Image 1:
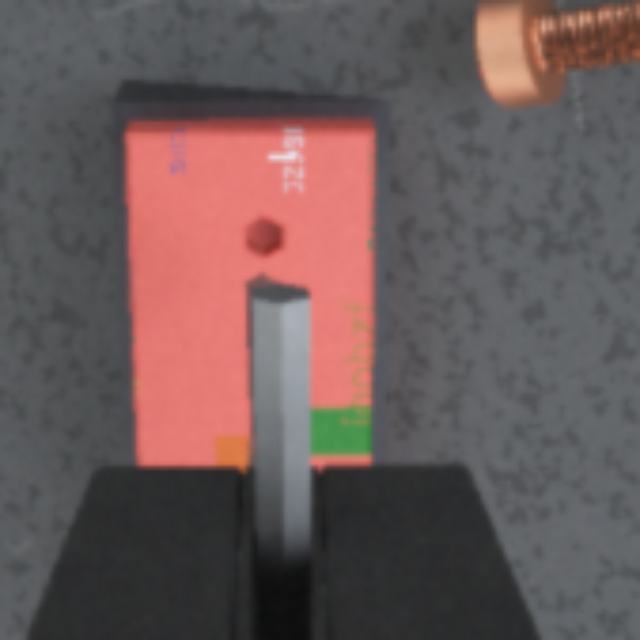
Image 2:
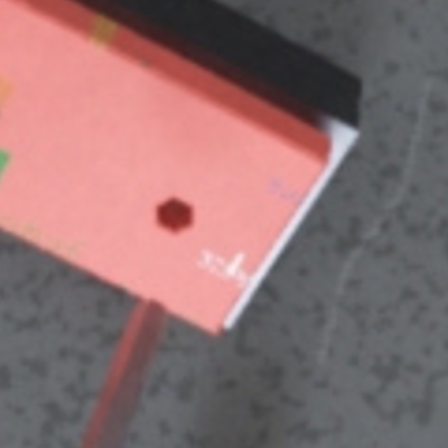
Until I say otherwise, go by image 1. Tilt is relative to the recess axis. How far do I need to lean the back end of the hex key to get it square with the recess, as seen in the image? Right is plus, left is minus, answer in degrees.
-1.7°
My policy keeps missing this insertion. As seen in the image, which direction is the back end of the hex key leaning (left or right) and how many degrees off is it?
Right, 1.7 degrees
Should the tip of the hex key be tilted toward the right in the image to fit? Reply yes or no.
yes
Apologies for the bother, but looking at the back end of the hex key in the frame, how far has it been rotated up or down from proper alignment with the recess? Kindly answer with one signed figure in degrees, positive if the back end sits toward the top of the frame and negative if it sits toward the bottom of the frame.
-3.3°
